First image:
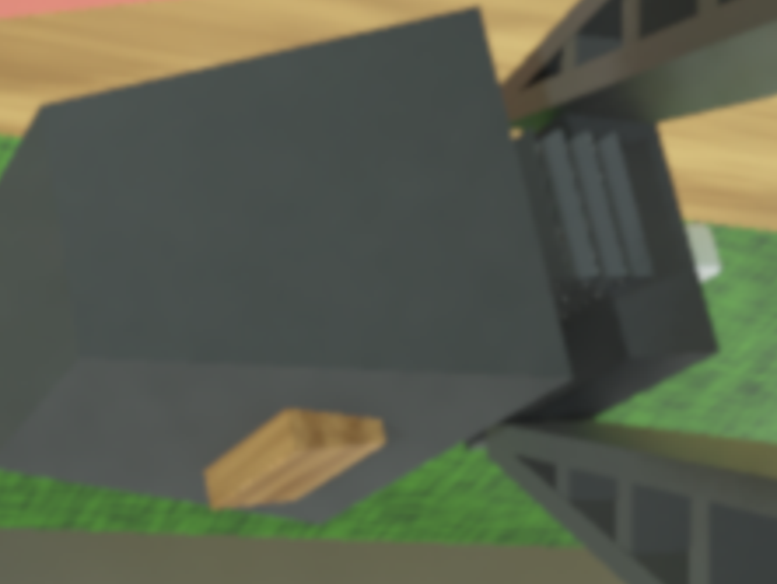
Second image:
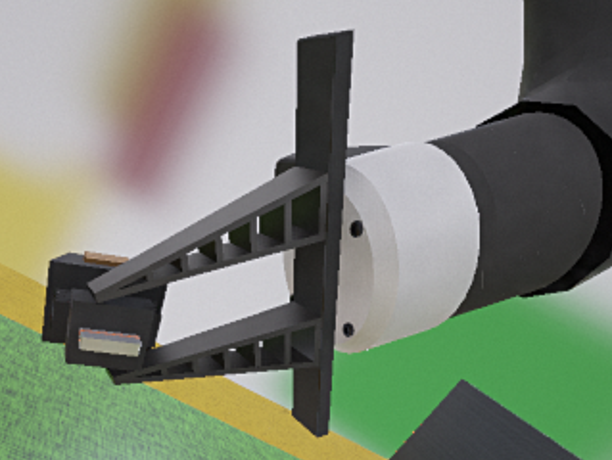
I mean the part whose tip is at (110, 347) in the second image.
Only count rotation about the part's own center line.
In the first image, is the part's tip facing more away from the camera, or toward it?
away
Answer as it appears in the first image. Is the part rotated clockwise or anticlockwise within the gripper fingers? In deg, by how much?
anticlockwise, 21°
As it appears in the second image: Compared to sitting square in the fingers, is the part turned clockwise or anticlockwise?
clockwise
